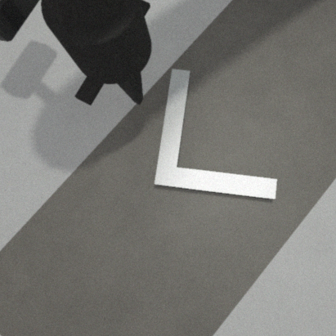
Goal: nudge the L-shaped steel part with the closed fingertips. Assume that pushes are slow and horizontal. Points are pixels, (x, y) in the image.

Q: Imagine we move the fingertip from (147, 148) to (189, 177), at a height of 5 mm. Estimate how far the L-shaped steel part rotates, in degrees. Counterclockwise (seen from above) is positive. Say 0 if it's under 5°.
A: 17
